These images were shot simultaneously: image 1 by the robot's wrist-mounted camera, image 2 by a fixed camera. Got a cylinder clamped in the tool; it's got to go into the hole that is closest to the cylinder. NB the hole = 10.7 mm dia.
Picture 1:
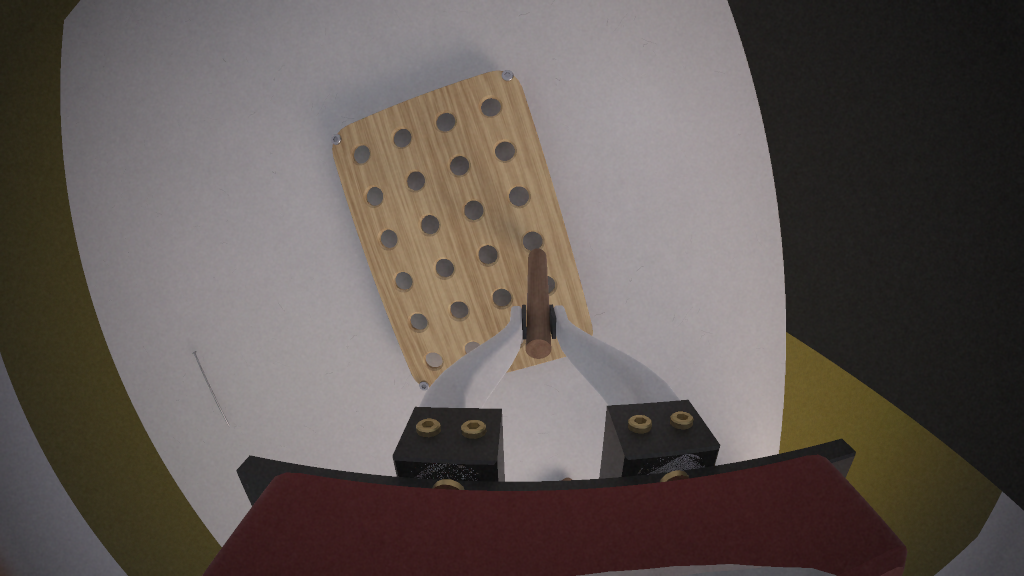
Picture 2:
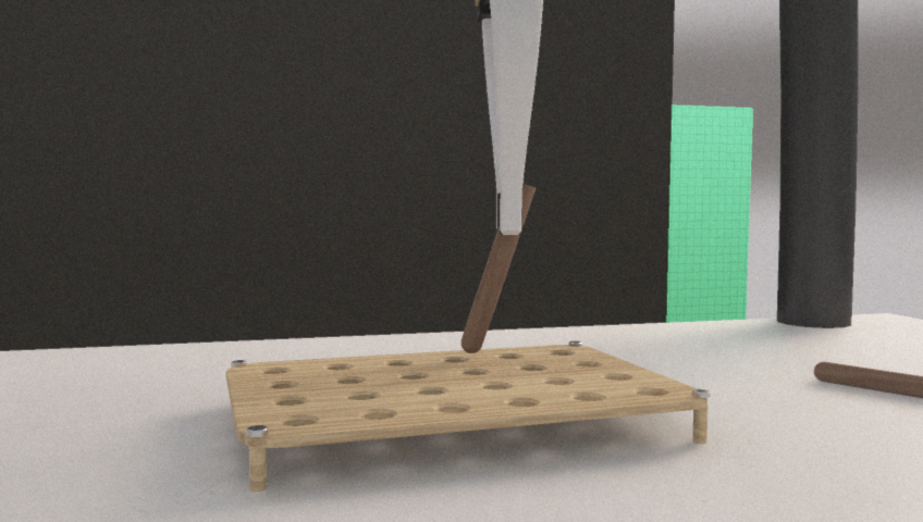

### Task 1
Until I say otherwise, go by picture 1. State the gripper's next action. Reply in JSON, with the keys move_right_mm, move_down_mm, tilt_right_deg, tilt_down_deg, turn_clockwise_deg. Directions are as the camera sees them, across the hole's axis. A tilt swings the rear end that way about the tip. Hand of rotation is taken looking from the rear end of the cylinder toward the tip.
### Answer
{"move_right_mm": -2.5, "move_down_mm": -5.9, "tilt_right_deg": 1, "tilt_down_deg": -18, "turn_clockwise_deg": 0}
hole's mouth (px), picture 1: [532, 241]
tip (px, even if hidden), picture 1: [537, 253]
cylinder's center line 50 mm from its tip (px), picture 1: [538, 307]
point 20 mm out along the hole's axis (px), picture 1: [533, 247]
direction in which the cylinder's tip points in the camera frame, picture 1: [0.05, -0.54, 0.84]
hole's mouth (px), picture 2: [454, 359]
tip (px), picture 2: [468, 352]
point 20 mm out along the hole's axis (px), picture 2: [454, 313]
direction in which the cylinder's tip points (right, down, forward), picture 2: [-0.31, 0.94, 0.10]
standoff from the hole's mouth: 0.2 cm
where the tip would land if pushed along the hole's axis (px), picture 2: [468, 358]
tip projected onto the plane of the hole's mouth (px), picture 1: [537, 252]
